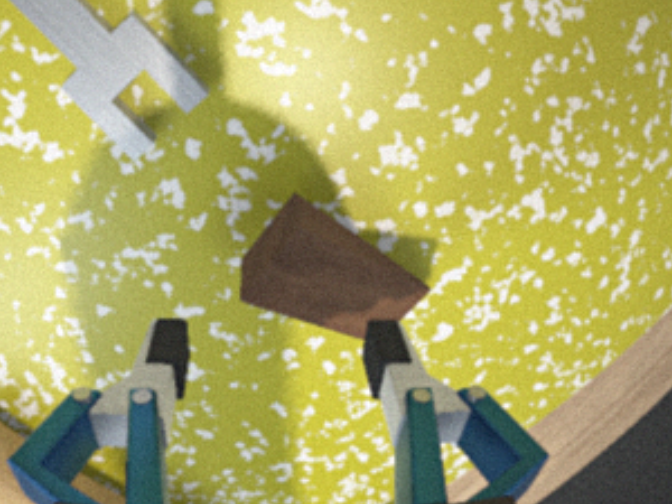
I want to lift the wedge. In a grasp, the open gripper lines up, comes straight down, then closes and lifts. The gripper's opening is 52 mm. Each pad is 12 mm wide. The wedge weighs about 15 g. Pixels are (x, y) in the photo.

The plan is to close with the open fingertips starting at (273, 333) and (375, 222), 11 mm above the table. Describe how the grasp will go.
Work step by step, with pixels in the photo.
Way in: clear.
The fingers overlap it by 9 mm from their tips.
Width at the pads: 29 mm
Once gripped, the pads press on it head-on.
Weight: about 15 g
Center of mass: (324, 274), 0 mm horizontally from the middle of where it's gripped
The pads can hold that.
Answer: It's held firmly, and lifts cleanly.
